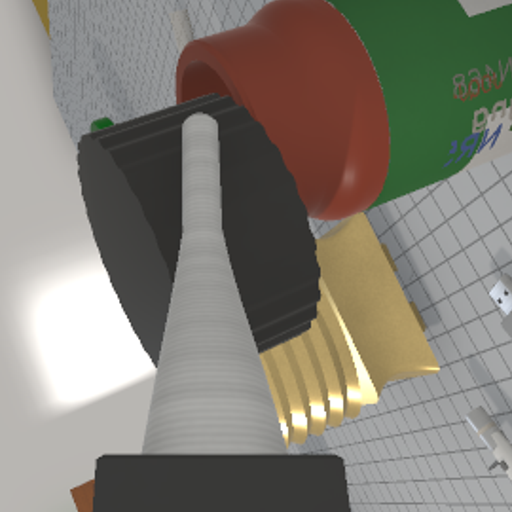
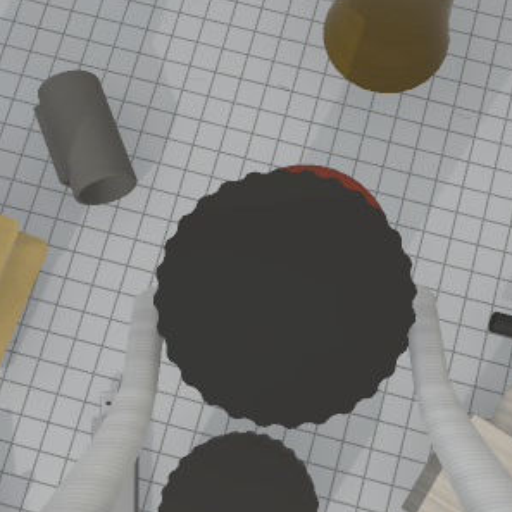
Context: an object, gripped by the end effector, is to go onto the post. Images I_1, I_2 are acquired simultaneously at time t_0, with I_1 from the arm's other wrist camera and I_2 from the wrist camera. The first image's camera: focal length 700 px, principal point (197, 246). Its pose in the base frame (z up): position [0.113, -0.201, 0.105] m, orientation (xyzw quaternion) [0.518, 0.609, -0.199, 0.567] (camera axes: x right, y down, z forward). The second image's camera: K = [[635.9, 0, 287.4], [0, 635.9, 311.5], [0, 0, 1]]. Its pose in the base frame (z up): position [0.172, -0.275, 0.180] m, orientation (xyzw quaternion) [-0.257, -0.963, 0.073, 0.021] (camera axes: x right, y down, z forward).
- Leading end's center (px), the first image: (246, 217)
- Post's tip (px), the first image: (216, 143)
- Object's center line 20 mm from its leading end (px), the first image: (129, 264)
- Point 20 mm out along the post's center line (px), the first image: (99, 183)
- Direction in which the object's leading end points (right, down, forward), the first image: [0.88, -0.35, 0.31]
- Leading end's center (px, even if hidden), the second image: (283, 312)
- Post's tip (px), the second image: (305, 246)
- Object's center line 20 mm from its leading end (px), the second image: (285, 295)
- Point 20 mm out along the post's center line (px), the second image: (309, 213)
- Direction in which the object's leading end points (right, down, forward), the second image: [-0.02, 0.13, 0.99]
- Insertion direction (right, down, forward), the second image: [0.00, 0.15, 0.99]
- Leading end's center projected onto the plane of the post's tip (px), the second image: (283, 312)
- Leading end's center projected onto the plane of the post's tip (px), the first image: (251, 216)
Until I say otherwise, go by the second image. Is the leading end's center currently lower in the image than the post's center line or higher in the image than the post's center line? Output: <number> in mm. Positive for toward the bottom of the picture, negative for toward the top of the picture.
12
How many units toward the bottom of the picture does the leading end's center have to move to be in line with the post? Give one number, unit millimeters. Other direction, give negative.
-12
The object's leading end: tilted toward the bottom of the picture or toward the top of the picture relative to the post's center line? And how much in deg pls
Up, 1°
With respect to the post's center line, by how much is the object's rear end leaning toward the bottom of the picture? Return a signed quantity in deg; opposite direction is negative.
1
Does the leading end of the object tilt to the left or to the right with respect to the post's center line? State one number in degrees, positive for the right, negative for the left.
-1
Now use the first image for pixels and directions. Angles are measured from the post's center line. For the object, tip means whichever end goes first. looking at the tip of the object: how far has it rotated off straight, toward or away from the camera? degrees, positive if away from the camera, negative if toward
+2°
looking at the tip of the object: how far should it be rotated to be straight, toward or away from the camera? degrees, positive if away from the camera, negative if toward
-2°
